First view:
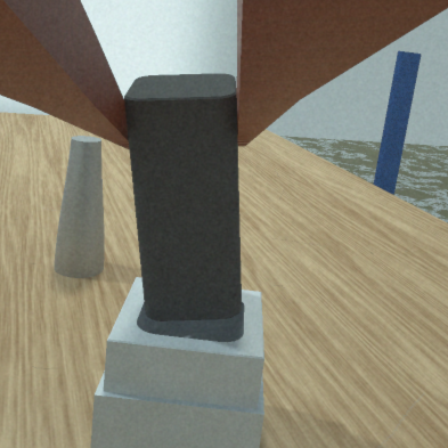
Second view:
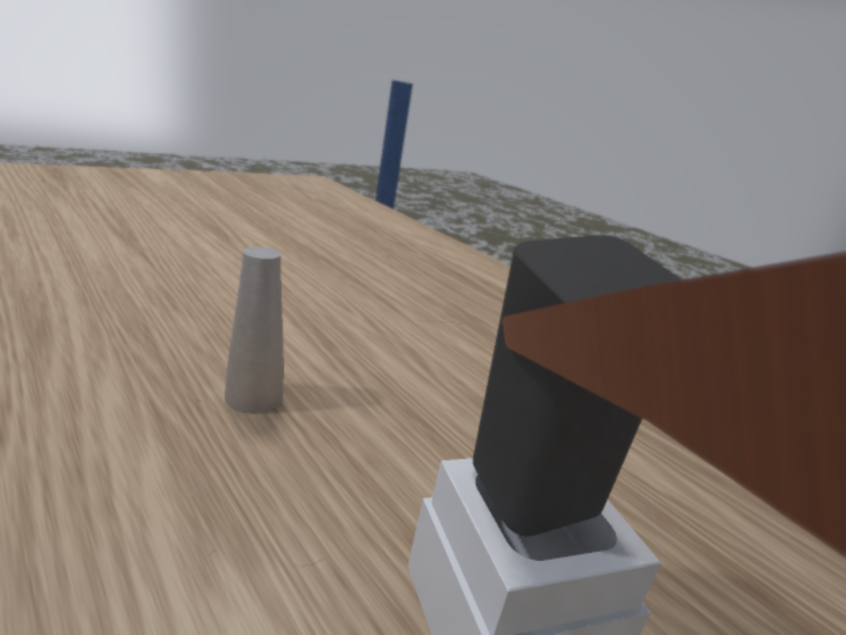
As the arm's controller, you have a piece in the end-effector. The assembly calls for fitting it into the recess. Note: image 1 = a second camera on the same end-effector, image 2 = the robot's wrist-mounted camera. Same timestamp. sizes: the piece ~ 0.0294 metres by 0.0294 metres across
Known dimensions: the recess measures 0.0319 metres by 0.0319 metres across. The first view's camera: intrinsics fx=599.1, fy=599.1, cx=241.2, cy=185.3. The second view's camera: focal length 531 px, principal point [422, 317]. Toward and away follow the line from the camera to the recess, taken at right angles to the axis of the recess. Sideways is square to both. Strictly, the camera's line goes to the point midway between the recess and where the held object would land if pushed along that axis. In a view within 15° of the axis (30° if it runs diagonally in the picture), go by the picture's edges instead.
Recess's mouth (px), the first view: [193, 312]
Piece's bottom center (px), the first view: [195, 294]
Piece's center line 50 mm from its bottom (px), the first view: [186, 144]
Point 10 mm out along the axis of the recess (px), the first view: [196, 283]
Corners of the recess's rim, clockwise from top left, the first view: [150, 285], [244, 296], [243, 344], [132, 331]
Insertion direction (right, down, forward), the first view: [-0.12, 0.96, 0.25]
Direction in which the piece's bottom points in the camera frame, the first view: [0.02, 0.92, 0.38]
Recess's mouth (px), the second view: [543, 507]
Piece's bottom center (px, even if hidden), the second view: [535, 482]
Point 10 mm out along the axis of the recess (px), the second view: [553, 478]
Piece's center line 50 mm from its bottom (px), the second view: [580, 335]
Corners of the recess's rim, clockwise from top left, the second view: [467, 471], [561, 463], [628, 546], [519, 564]
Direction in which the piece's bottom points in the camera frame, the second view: [-0.08, 0.83, 0.56]
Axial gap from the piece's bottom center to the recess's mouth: 3.7 mm
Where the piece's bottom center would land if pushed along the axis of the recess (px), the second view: [532, 492]
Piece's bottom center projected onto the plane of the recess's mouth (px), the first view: [193, 304]
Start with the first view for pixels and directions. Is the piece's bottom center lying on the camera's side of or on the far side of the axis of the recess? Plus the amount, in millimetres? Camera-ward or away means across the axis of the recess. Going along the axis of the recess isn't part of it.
Far side, 5.7 mm
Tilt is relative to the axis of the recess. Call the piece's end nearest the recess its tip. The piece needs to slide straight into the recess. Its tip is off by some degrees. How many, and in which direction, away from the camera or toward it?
8 degrees, away from the camera.
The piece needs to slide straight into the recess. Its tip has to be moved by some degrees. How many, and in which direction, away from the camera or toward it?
8 degrees, toward the camera.
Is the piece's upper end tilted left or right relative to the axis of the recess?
Left
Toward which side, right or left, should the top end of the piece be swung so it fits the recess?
right
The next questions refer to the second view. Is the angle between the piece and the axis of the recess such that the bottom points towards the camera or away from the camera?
Away
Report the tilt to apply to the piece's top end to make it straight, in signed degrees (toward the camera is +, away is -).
-11°
